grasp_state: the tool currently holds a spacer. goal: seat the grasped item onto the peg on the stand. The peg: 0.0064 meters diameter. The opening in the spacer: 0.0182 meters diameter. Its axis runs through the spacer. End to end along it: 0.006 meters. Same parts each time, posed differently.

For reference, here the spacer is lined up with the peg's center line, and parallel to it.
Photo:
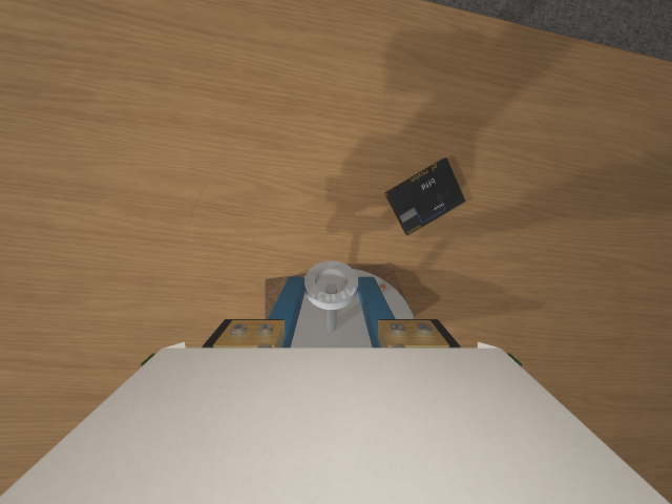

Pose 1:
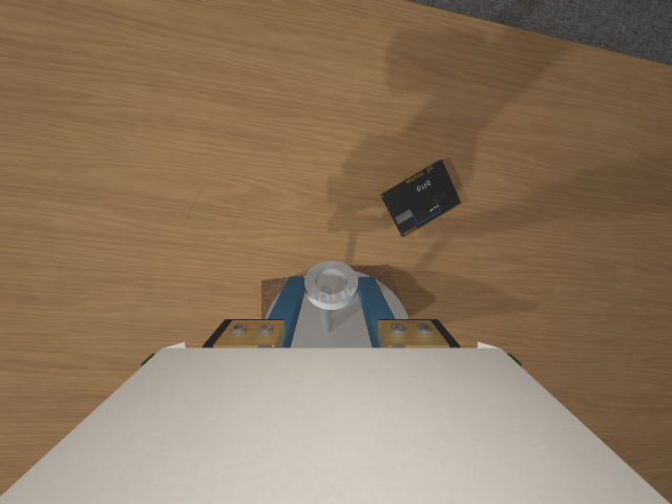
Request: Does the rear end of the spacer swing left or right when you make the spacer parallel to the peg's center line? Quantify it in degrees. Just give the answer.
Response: 0°
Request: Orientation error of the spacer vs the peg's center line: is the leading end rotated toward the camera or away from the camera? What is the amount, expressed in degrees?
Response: 0°

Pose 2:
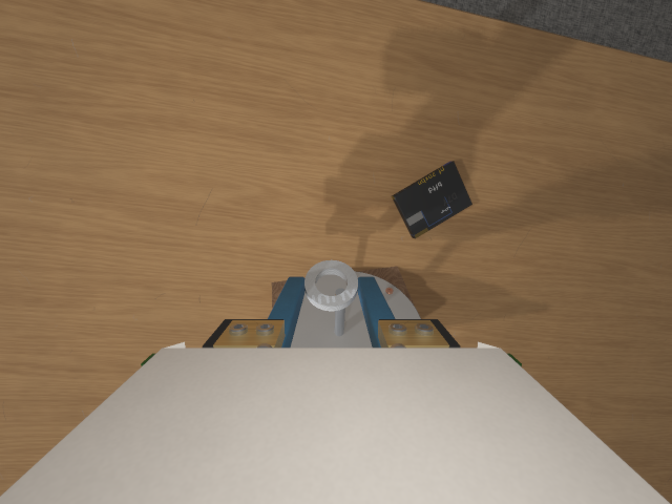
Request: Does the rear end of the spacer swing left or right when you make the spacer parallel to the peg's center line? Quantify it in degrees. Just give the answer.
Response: 1° left
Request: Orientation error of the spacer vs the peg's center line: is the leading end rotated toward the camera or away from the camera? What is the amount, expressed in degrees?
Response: 6° away

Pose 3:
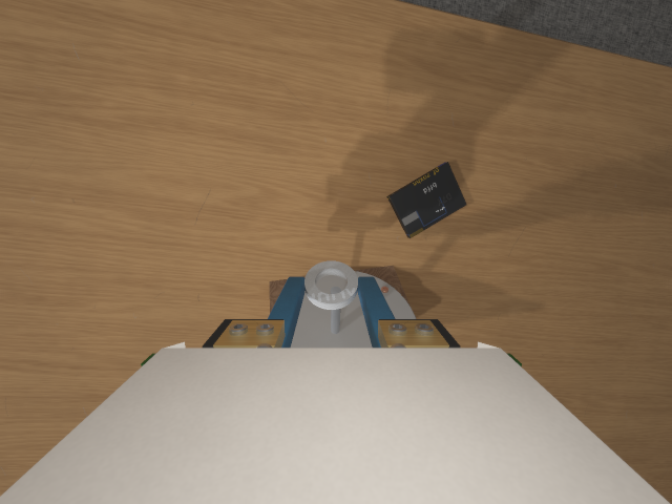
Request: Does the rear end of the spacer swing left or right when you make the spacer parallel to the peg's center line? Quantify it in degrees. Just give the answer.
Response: 0°
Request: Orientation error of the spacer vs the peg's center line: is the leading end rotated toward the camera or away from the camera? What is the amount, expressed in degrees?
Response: 0°

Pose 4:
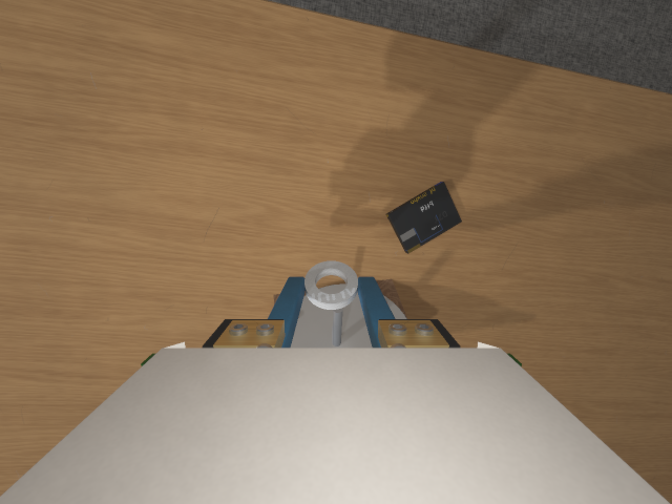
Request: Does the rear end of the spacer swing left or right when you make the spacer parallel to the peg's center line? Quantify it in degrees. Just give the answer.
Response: 0°
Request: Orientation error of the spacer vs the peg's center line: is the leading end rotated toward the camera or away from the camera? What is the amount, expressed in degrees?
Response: 0°

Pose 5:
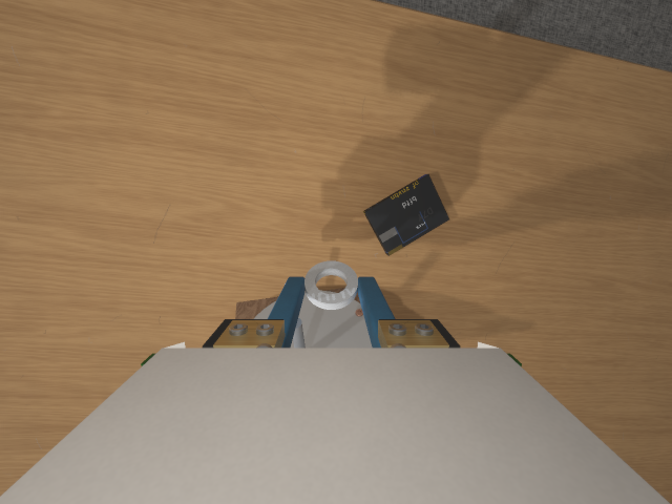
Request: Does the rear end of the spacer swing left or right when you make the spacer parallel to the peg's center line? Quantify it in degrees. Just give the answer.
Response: 0°
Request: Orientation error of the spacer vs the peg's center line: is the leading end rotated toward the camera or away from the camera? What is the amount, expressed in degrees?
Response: 0°
